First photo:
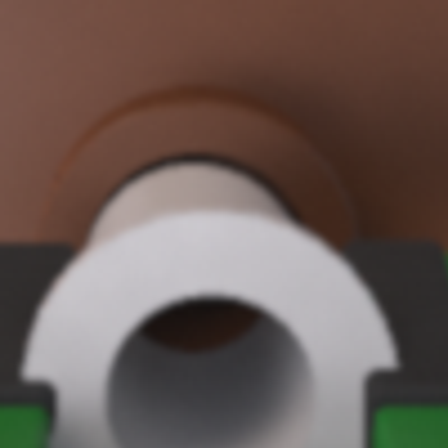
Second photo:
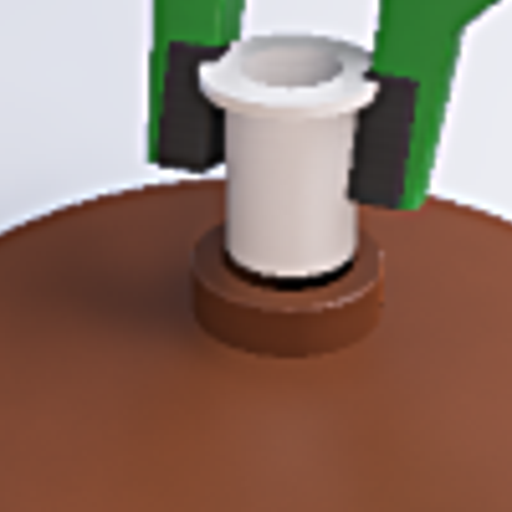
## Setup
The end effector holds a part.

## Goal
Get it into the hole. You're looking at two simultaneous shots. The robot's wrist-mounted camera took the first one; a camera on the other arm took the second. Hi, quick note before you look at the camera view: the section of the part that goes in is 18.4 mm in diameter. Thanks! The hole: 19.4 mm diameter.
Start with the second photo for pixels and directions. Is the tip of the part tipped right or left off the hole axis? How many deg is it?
Right, 1.4°
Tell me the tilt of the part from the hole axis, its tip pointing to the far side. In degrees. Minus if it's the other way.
-0.9
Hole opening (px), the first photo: (197, 263)
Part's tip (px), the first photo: (193, 272)
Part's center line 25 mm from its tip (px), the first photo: (208, 382)
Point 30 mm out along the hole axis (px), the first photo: (205, 392)
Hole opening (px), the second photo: (288, 255)
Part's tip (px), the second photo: (291, 243)
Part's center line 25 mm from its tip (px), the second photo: (291, 84)
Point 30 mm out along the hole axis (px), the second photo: (292, 66)
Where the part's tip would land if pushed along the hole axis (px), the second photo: (291, 255)
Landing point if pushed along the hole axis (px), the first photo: (193, 265)
